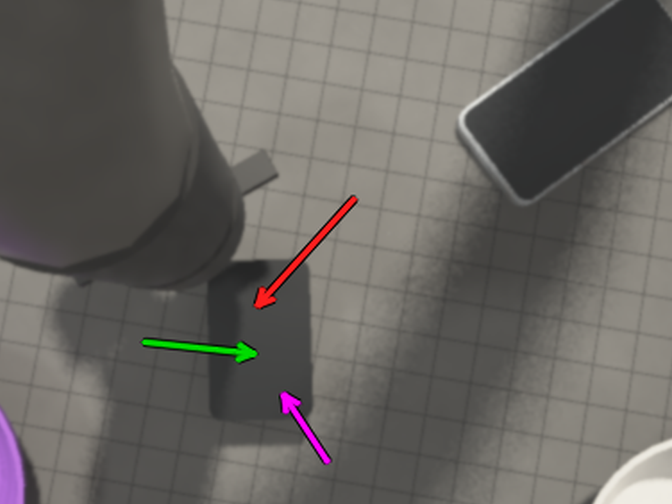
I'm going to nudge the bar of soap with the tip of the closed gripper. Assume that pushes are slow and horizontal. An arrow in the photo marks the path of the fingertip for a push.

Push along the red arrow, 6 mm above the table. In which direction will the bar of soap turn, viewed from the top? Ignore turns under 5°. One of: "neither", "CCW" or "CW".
CCW
